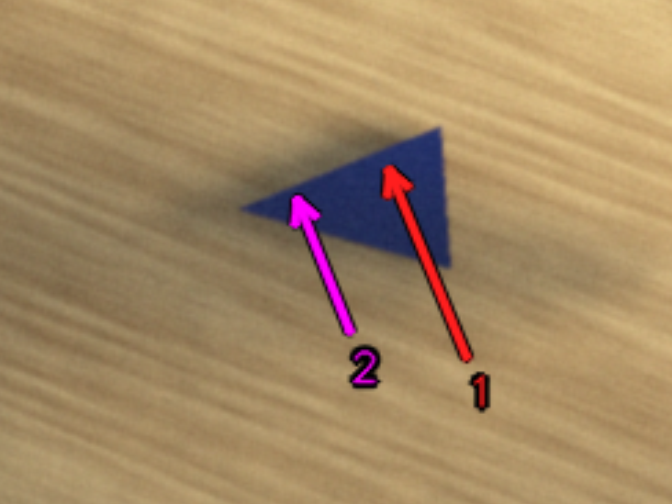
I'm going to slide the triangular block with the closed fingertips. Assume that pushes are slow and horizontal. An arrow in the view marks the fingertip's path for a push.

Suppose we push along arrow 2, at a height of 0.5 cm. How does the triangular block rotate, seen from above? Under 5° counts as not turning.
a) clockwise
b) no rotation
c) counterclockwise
a
